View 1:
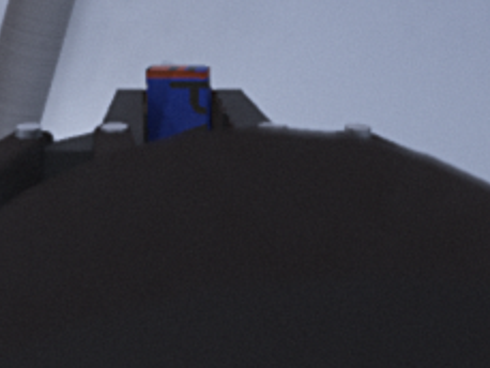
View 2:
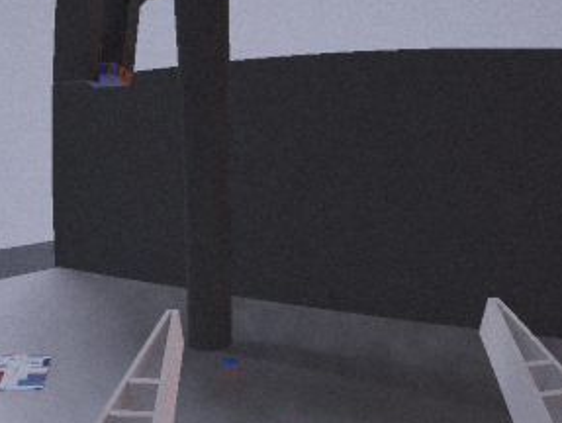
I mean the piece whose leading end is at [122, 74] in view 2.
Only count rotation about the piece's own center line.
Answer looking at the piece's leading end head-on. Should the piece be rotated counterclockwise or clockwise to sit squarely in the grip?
Counterclockwise

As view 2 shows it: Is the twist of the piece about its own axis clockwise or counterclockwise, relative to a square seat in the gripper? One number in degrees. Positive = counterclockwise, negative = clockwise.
-14.1
